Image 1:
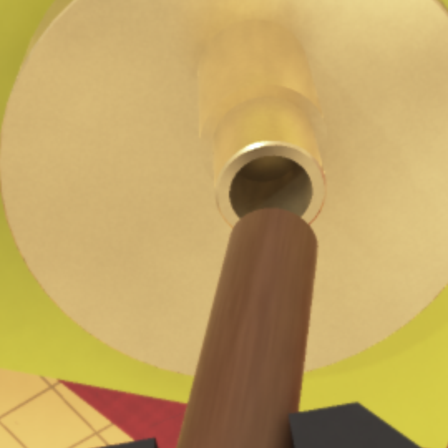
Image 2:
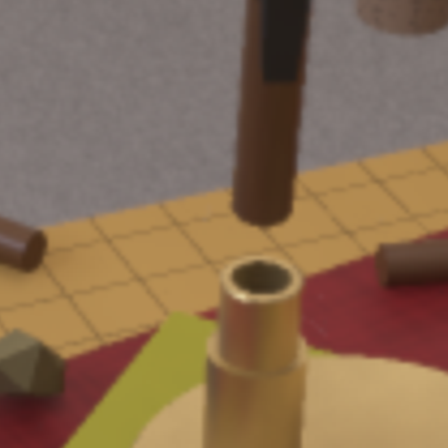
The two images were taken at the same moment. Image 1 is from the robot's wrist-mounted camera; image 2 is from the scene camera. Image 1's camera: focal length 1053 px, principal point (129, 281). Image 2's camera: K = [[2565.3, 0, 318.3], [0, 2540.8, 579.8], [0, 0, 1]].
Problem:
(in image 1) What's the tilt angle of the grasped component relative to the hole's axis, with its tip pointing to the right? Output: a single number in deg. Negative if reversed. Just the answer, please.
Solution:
10

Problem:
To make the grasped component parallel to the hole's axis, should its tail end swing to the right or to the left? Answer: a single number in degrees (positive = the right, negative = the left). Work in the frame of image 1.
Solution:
10

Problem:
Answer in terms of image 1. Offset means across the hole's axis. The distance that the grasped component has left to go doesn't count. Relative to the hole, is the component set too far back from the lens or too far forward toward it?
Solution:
Too far forward toward the lens, 0.8 mm.

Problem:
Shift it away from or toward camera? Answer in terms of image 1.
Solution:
Away

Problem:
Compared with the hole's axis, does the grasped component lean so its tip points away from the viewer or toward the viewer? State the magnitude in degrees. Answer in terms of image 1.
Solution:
1 degree toward
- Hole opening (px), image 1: (270, 193)
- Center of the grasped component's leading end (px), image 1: (273, 246)
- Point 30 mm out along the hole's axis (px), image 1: (288, 308)
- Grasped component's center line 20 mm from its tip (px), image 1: (256, 338)
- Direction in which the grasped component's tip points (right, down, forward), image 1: [0.21, -0.55, 0.81]
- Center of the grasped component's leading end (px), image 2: (262, 206)
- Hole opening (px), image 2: (261, 277)
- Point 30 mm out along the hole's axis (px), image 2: (269, 142)
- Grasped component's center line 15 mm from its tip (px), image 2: (267, 145)
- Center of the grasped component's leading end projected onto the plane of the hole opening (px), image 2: (257, 279)
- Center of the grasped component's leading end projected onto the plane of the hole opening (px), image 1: (264, 189)
